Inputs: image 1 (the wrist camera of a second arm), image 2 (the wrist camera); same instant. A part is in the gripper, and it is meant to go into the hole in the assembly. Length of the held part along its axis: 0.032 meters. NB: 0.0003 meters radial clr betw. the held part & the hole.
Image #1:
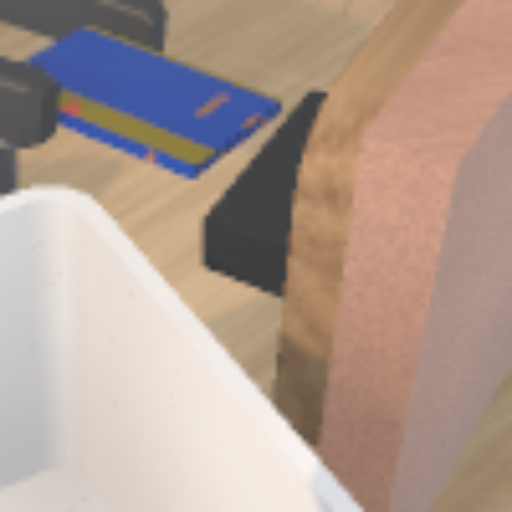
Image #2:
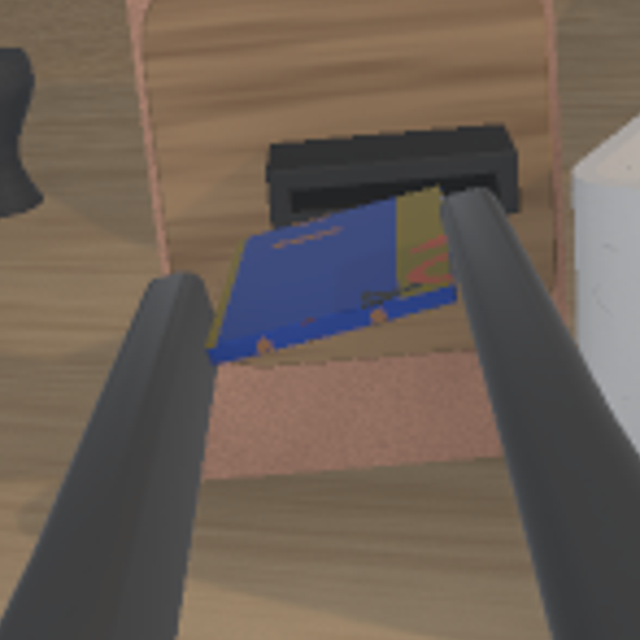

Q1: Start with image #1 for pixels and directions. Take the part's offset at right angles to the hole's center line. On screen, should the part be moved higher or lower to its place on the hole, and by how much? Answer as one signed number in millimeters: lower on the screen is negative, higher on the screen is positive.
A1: -3.5 mm
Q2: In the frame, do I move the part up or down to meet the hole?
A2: down
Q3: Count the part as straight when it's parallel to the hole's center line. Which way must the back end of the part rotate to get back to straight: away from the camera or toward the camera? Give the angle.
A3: Toward the camera, 2°
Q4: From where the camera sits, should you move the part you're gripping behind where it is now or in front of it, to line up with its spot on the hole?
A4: In front
